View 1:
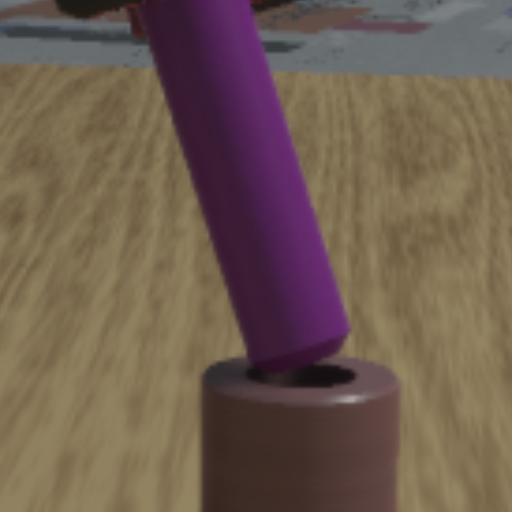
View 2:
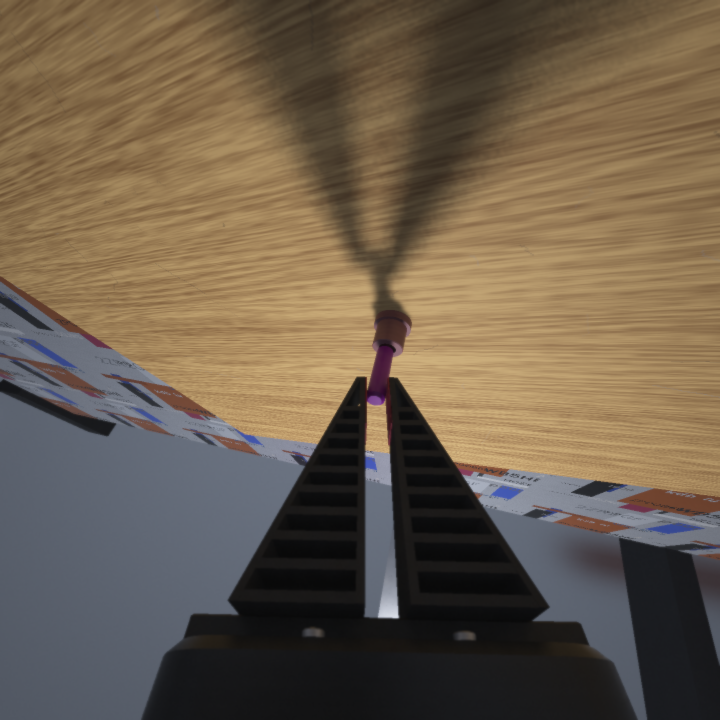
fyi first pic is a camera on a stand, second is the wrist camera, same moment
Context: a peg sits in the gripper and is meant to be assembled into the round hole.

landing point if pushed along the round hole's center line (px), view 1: [305, 377]
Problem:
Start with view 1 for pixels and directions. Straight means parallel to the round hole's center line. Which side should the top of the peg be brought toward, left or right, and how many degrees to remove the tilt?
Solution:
Right, 19°
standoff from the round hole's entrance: 1.2 mm
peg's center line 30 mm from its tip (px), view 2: [377, 389]
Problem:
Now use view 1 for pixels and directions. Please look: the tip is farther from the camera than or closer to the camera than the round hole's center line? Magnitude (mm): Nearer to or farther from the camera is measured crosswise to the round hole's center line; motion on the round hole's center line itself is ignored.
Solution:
closer, 0.9 mm
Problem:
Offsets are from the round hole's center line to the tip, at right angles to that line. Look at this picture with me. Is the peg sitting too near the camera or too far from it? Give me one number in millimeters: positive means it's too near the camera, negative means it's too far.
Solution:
+0.9 mm
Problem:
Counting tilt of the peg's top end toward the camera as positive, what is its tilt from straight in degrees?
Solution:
-9°
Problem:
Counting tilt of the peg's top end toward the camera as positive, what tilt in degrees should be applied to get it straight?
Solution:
9°
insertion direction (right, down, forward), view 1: [-0.03, 0.94, 0.35]
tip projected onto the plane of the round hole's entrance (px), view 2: [385, 349]
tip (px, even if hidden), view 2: [385, 351]
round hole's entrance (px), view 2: [387, 348]
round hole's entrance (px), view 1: [300, 374]
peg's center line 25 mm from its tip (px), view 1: [209, 58]
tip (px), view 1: [305, 362]
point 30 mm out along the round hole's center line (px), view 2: [375, 399]
